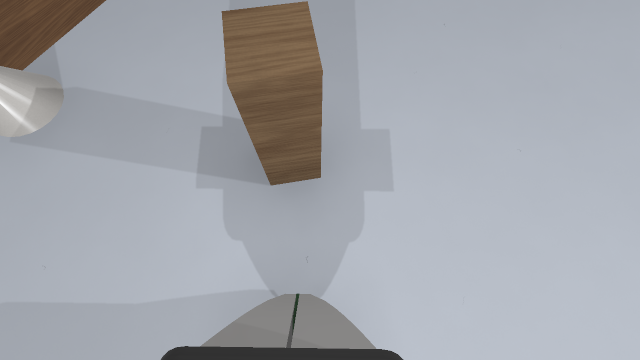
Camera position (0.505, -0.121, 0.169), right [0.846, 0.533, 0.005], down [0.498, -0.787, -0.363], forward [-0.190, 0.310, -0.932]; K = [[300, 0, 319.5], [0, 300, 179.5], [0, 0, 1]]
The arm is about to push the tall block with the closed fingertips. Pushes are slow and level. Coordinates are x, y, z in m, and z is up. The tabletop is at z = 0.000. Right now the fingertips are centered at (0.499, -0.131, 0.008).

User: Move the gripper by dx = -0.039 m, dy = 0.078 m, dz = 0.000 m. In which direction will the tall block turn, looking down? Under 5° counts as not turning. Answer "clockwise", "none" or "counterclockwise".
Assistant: counterclockwise

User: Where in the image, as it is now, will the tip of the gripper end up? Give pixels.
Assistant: (315, 150)

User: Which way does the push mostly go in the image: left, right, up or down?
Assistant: up

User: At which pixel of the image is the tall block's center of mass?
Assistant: (284, 116)

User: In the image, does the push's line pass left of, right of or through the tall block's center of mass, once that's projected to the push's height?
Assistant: Right of it

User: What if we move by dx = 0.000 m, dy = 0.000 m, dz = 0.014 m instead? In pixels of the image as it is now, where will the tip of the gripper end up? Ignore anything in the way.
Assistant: (295, 309)

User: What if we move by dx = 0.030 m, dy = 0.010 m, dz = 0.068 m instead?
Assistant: (392, 347)

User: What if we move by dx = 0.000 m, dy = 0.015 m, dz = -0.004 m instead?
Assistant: (314, 282)

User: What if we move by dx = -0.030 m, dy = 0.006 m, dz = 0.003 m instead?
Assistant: (254, 264)

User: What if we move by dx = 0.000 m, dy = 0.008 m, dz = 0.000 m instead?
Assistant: (306, 294)
